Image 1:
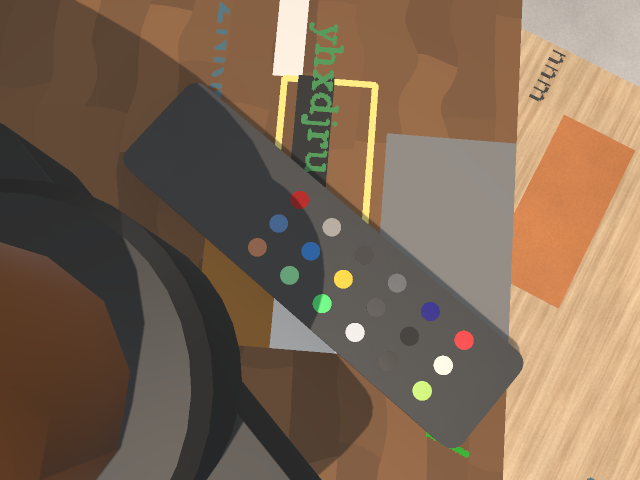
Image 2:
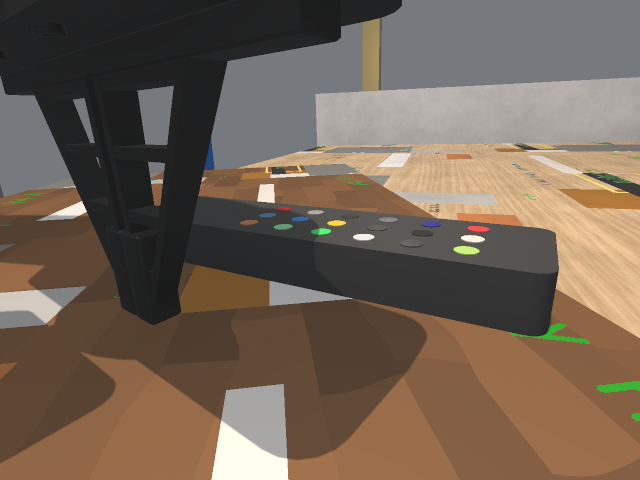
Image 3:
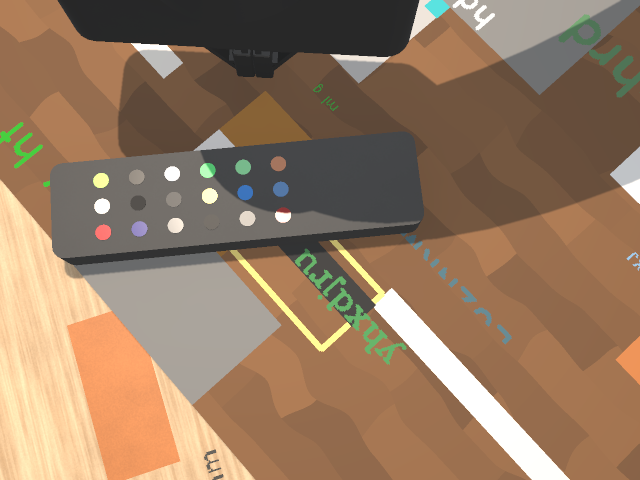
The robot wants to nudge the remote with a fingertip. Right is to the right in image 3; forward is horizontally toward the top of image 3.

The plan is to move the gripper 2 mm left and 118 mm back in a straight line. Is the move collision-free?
No
